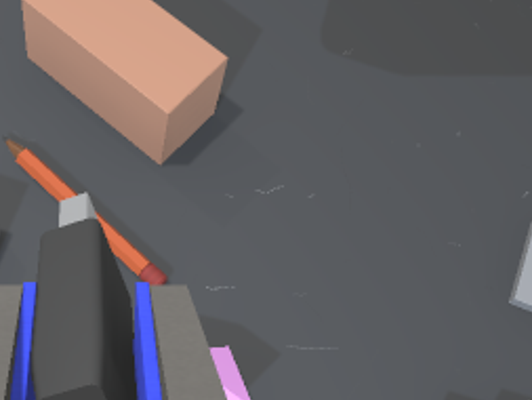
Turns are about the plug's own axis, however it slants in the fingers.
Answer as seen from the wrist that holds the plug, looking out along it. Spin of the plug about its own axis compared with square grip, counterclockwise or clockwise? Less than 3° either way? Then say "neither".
Counterclockwise
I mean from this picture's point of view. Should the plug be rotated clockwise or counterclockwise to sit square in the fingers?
Clockwise
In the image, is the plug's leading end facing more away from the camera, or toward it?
Away
